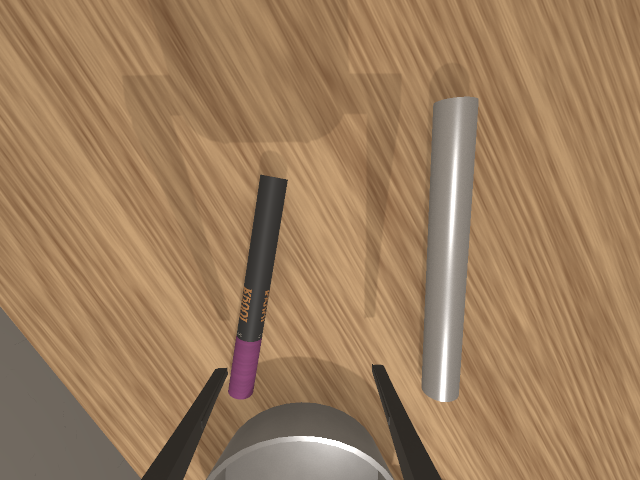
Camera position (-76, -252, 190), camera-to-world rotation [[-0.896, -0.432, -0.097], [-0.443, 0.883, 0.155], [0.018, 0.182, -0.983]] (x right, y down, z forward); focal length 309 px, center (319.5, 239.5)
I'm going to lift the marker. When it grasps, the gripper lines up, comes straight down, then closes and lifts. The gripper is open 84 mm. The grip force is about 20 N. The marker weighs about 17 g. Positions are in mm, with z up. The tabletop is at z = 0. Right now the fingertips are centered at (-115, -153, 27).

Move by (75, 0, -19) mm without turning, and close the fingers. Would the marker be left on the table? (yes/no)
yes

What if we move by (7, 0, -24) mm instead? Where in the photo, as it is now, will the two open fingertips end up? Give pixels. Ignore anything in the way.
(227, 344) and (355, 342)

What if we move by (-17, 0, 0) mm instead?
(254, 381) and (397, 378)

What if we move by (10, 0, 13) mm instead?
(203, 378) and (360, 374)

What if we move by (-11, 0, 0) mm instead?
(245, 378) and (388, 374)

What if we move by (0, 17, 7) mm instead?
(212, 403) and (360, 399)

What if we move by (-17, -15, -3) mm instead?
(266, 357) and (408, 354)
